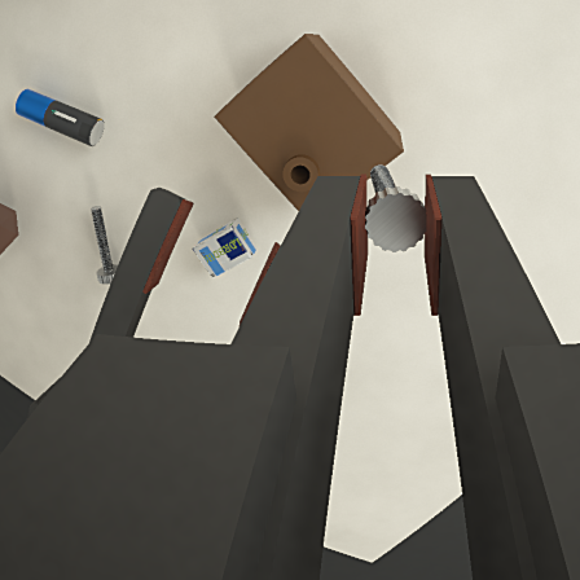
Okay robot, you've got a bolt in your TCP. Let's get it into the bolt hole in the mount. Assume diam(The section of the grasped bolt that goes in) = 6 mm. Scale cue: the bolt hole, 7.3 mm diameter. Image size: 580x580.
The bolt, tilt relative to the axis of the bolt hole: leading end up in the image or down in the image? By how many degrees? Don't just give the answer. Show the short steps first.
Leading end at [379, 174]
30 mm back along its center line: [391, 208]
If it were straight, that would be at [379, 207]
The difference has a component of 1.1 px down in the image
At about 3.9 px/mm, that's 1.1 / 3.9 = 0.3 mm
Its rear end leans asin(0.3 / 30) = 1° that way, so its leading end points up in the image
Final answer: up, 1 degree
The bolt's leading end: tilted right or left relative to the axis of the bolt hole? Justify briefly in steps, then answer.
Leading end at [379, 174]
30 mm back along its center line: [391, 208]
If it were straight, that would be at [379, 207]
The difference has a component of 12.2 px right
At about 4.14 px/mm, that's 12.2 / 4.14 = 2.9 mm
Its rear end leans asin(2.9 / 30) = 6° that way, so its leading end points left
Final answer: left
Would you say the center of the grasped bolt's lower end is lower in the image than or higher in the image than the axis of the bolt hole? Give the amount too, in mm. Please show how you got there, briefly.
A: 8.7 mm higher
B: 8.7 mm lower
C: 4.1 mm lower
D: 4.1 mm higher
Leading end at [379, 174], bolt hole at [300, 174]
Gap along the axis ≈ 31.9 mm
Pushed straight in, it lands at [380, 150]
Its miss has a component of 23.2 px up in the image
Scale that way ≈ 2.66 px/mm
Offset = 23.2 / 2.66 = 8.7 mm
Final answer: A
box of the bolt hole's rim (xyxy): [290, 165, 310, 184]
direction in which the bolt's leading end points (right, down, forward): [-0.13, -0.38, 0.92]
